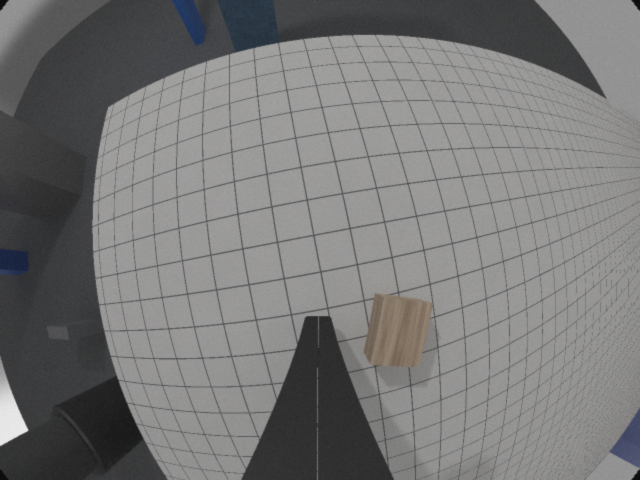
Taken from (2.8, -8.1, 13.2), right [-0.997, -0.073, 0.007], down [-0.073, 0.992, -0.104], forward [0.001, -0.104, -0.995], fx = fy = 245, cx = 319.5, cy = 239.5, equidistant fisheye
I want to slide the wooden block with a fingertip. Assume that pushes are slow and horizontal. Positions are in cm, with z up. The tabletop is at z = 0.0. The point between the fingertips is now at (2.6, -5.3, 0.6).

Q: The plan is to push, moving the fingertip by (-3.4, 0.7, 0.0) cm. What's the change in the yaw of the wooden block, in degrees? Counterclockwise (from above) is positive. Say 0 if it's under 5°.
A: 34

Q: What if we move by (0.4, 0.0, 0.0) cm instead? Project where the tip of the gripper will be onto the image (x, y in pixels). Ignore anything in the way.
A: (310, 318)

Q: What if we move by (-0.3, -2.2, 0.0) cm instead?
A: (327, 277)

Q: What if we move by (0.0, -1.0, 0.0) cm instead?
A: (319, 300)
